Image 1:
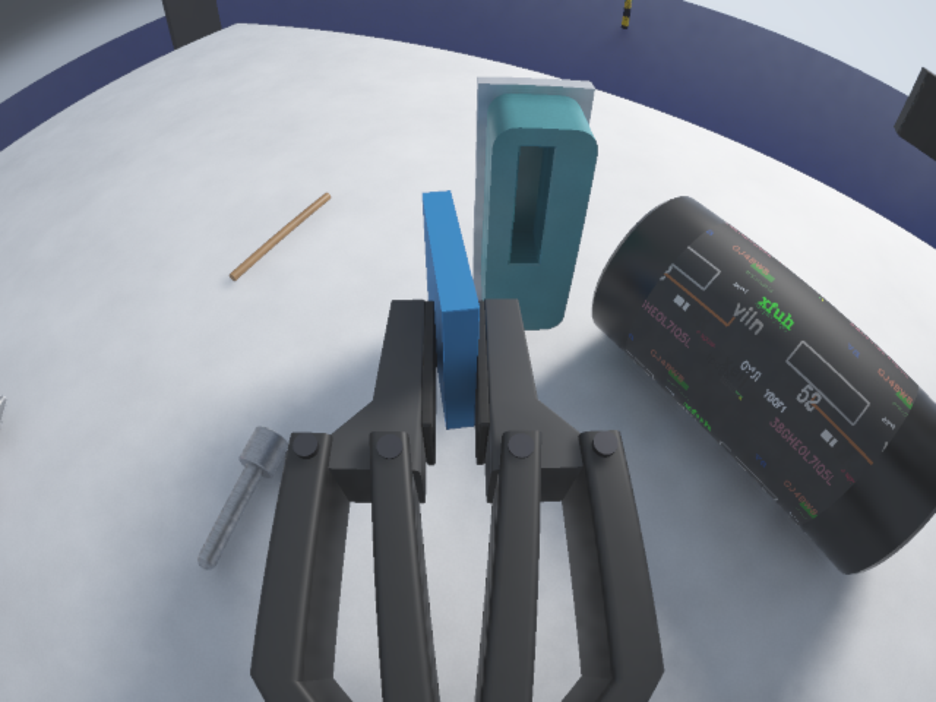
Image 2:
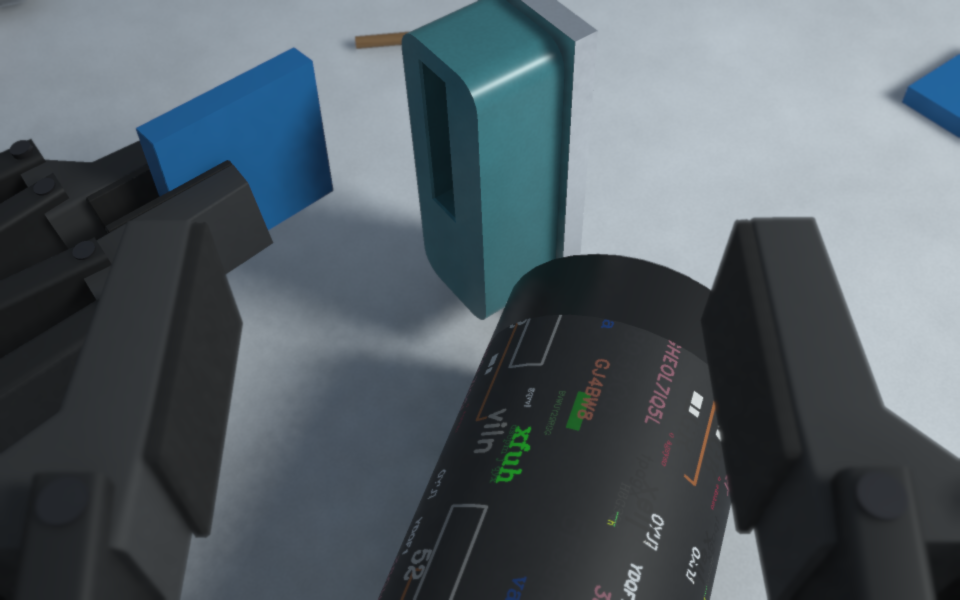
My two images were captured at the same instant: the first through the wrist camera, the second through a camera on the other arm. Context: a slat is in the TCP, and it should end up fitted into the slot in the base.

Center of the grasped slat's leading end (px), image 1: x=438, y=255
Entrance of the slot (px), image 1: x=530, y=210
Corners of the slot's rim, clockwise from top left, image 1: x=520, y=147, x=555, y=148, x=538, y=264, x=509, y=264
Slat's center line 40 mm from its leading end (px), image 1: x=460, y=377
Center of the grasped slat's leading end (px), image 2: x=315, y=122
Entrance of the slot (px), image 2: x=438, y=146
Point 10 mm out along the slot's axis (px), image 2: x=401, y=164
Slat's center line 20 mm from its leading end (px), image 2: x=244, y=162
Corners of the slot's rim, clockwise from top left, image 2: x=419, y=61, x=444, y=83, x=454, y=220, x=433, y=198
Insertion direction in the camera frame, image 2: [0.81, -0.48, 0.34]
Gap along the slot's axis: 17.6 mm
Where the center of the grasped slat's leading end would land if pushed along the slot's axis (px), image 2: x=378, y=92
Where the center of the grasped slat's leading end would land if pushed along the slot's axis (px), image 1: x=439, y=214

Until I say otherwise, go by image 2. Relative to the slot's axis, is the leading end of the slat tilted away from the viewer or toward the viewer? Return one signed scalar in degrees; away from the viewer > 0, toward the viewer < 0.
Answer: 6.9

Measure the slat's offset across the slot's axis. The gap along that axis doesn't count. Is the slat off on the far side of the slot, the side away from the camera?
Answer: Yes

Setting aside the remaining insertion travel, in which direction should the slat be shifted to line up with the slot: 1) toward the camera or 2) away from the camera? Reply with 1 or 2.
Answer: 1

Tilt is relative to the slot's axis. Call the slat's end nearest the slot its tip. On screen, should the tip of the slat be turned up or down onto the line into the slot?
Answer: down

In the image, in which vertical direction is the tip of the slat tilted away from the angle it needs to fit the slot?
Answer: Up

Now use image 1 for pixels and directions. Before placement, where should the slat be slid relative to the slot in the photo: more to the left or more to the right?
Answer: It should be slid more to the right.

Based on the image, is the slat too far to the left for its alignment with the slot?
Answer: Yes

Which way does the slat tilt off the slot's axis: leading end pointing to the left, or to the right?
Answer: Left
